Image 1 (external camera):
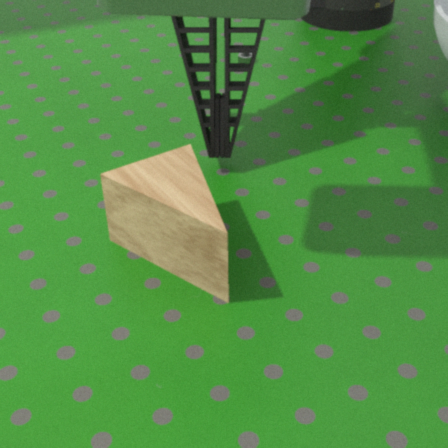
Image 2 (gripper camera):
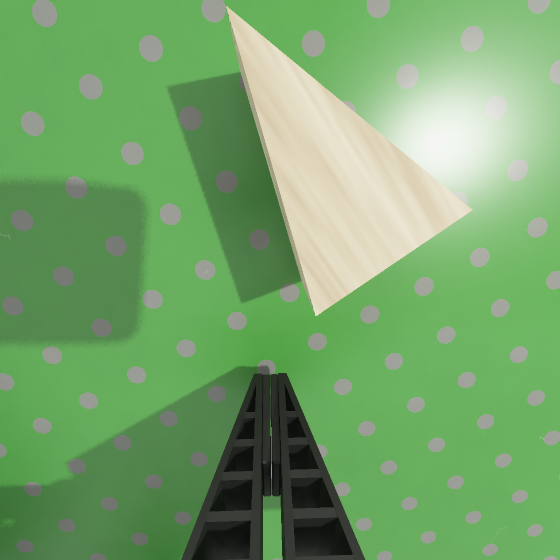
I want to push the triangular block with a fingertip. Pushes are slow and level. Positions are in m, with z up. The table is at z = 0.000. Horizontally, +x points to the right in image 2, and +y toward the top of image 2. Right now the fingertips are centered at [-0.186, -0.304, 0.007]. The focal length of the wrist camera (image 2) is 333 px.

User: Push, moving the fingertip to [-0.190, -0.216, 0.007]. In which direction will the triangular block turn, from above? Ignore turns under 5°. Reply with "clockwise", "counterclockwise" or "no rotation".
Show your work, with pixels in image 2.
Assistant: The push goes from [270, 391] to [255, 102].
In image 2, it goes mostly up.
The center of mass is at [329, 190]. Projected to the push's height, it's at [323, 191].
The push's line passes left of the center of mass.
Pushing up, left of the center of mass, turns it clockwise.
Answer: clockwise
